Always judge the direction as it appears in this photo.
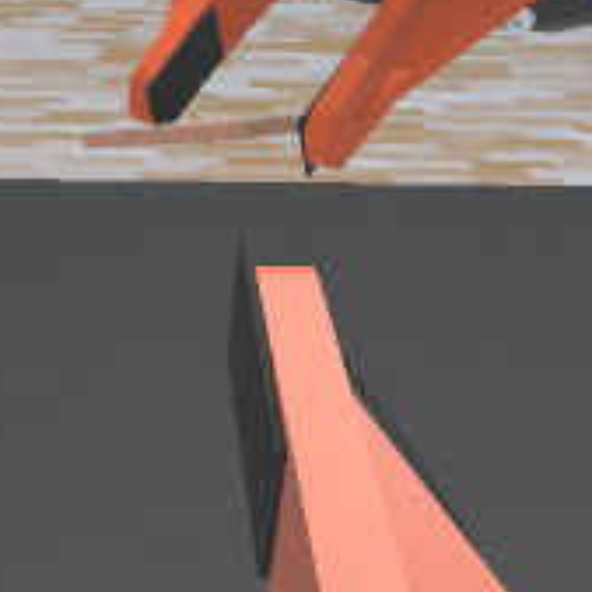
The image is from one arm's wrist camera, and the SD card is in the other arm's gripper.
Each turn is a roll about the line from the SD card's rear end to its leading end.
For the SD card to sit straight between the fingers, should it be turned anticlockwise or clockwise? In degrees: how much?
Clockwise, 15.0°
